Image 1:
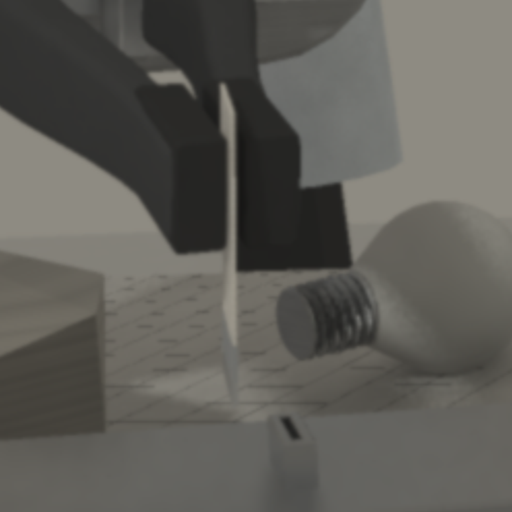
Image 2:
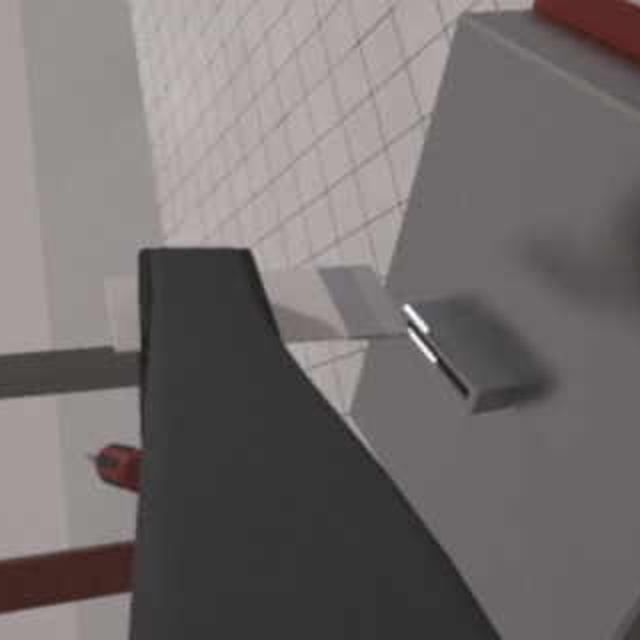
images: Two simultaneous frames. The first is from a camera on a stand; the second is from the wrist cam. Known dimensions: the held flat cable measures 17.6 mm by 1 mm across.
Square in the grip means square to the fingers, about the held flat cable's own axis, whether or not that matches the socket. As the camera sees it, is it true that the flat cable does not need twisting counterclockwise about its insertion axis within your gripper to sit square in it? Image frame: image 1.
No
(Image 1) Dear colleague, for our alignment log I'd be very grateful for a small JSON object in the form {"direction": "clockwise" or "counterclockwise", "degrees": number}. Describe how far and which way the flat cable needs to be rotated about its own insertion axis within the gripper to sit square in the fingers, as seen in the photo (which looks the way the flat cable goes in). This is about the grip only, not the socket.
{"direction": "counterclockwise", "degrees": 10.6}
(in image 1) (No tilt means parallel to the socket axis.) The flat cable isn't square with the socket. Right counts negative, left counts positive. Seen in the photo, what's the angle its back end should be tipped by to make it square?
2.3°
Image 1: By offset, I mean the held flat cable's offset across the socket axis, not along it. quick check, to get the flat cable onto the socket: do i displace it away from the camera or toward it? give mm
away from the camera, 6.2 mm
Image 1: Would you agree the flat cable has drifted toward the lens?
Yes
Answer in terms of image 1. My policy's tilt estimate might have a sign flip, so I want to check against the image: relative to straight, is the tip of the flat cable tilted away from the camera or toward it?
The tip is tilted away from the camera.
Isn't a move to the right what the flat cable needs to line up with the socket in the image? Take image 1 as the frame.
Yes
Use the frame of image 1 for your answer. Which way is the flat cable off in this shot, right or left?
It's off to the left.
